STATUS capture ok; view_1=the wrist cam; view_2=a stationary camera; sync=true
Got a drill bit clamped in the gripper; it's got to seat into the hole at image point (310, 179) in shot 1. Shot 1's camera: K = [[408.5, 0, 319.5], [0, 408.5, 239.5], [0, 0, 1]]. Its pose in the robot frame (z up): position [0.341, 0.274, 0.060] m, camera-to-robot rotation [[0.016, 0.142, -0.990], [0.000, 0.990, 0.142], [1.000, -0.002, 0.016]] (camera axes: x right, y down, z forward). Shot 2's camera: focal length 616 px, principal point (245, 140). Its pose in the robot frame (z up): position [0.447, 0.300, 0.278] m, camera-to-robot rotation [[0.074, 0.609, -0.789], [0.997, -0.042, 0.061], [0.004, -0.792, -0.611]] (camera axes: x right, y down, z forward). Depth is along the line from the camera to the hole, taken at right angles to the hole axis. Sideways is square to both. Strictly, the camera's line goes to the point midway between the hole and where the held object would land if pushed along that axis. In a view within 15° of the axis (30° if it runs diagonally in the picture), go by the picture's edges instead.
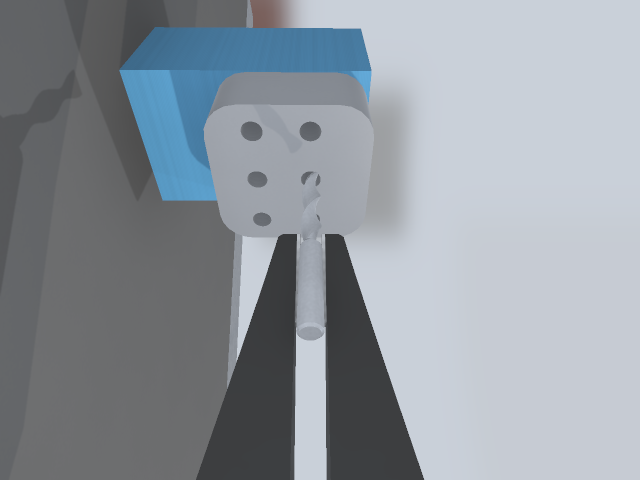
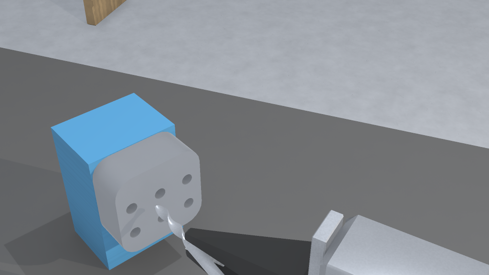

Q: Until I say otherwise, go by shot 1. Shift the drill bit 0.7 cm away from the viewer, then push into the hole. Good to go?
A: No. Tilt the drill bit's back end 5° away from the viewer, pivoting on its leading end. Then make that move, and push it straight in.
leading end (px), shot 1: (311, 178)
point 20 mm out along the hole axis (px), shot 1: (310, 220)
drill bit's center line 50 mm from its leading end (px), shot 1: (310, 304)
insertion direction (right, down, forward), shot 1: [-0.01, -0.70, 0.71]
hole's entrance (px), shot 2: (160, 193)
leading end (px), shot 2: (158, 207)
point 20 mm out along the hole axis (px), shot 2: (182, 214)
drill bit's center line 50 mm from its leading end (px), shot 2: (212, 269)
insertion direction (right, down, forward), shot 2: [-0.65, -0.47, 0.60]
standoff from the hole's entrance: 0.8 cm
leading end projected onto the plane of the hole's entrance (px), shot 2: (149, 198)
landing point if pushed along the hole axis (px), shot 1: (311, 162)
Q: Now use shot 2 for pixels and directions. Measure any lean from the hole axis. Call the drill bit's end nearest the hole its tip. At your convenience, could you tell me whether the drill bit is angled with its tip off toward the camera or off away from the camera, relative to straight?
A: Away
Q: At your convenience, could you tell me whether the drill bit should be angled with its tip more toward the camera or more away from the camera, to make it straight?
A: Toward
